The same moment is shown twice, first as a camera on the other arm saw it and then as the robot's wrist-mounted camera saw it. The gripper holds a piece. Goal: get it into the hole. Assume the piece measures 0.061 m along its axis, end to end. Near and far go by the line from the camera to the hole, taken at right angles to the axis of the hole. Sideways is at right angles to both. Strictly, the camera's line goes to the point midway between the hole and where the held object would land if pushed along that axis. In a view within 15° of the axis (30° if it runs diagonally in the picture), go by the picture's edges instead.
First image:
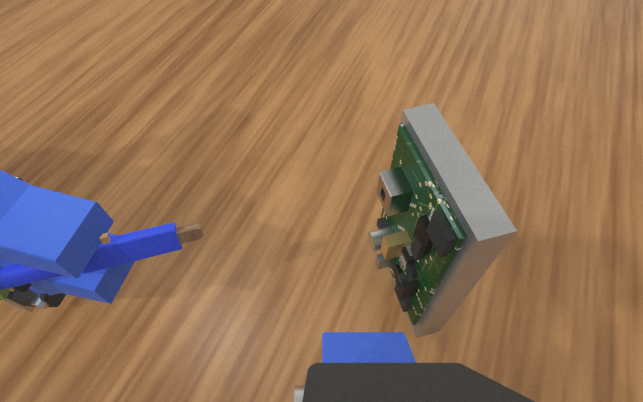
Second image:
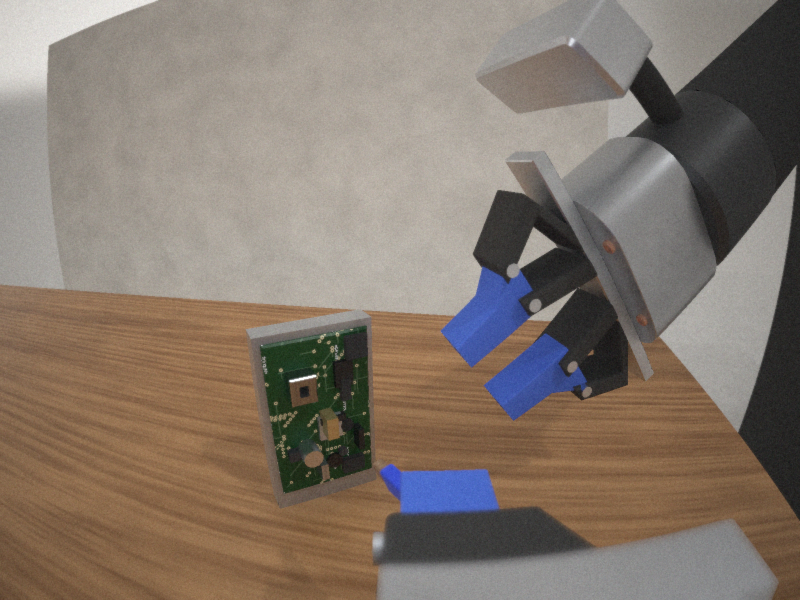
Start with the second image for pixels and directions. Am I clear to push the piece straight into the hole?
No. Tilt the piece's tail end 5° left and 2° farther from the camera, pivoting on its tip. Twist it 18° clockwise, as seen from its tail end. Move the piece 4.5 mm left and 5.3 mm farther from the camera. Then guide it straight in.
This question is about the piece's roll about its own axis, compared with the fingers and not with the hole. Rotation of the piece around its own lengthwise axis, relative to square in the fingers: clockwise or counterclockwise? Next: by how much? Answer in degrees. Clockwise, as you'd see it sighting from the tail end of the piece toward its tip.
counterclockwise, 18°
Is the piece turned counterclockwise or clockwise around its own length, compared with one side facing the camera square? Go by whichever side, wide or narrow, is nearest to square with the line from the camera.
clockwise
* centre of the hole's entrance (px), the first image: (382, 194)
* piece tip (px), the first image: (201, 230)
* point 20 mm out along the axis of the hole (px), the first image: (322, 209)
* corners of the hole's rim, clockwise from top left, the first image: (381, 186), (385, 194), (384, 202), (380, 194)
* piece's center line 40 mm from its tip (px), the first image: (44, 268)
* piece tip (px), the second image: (377, 465)
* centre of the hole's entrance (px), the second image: (304, 392)
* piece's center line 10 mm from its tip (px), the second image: (398, 485)
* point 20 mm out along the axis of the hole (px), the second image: (323, 419)
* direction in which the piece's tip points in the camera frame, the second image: [-0.53, -0.19, 0.82]
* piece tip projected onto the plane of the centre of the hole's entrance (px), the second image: (307, 374)
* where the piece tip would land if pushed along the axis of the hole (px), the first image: (387, 185)
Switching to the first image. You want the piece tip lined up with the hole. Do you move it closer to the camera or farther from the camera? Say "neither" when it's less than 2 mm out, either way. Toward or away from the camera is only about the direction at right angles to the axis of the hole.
farther
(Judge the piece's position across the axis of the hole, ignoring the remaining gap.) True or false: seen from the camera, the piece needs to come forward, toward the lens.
False
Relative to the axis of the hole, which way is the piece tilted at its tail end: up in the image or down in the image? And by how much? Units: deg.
0°
